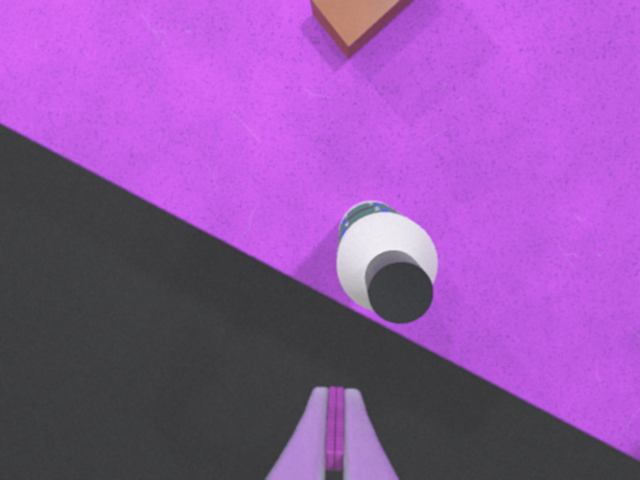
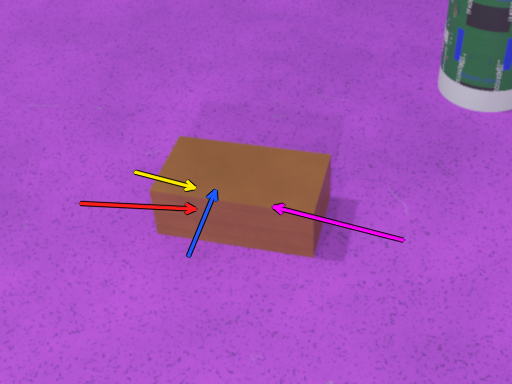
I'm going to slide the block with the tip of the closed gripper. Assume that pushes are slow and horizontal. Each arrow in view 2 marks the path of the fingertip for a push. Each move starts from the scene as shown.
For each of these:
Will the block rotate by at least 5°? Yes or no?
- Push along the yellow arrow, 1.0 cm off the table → No
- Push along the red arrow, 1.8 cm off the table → Yes
